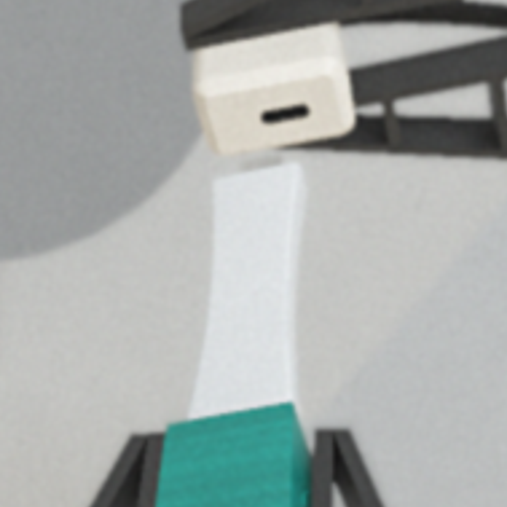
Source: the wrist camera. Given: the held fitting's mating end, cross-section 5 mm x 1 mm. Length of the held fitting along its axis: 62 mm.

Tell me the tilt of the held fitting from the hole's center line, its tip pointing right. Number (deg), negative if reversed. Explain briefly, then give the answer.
Tip at (261, 160)
30 mm back along its center line: (249, 341)
If it were straight, that would be at (269, 349)
The difference has a component of 19.8 px left
At about 10.3 px/mm, that's 19.8 / 10.3 = 1.9 mm
Its rear end leans asin(1.9 / 30) = 4° that way, so its tip points right
Answer: 4
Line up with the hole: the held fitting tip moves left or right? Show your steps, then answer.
Tip at (261, 160), hole at (285, 114)
Gap along the axis ≈ 8.2 mm
Pushed straight in, it lands at (259, 119)
Its miss has a component of 26.1 px left
Scale that way ≈ 8.22 px/mm
Offset = 26.1 / 8.22 = 3.2 mm
Answer: Right
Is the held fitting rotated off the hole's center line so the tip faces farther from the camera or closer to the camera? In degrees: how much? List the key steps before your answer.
If it were straight, the held fitting would be seen about 38° from end-on
It's seen about 36° from end-on
Its rear end leans 38 - 36 = 2° closer to the camera, so its tip points farther from the camera
Answer: 2 degrees farther
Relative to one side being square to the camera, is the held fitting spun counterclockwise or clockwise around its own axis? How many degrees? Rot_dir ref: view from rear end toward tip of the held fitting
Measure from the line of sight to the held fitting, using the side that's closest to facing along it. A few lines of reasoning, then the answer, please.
Across its tip, its midline runs from (240, 164) to (281, 156)
Square to the camera, that would run from (239, 159) to (282, 161)
So it's rolled about 18° counterclockwise
Answer: 18 degrees counterclockwise
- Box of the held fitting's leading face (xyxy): [240, 153, 281, 167]
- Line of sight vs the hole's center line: 36 degrees
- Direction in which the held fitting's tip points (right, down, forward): [-0.01, -0.50, 0.87]
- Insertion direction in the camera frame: [-0.08, -0.53, 0.85]
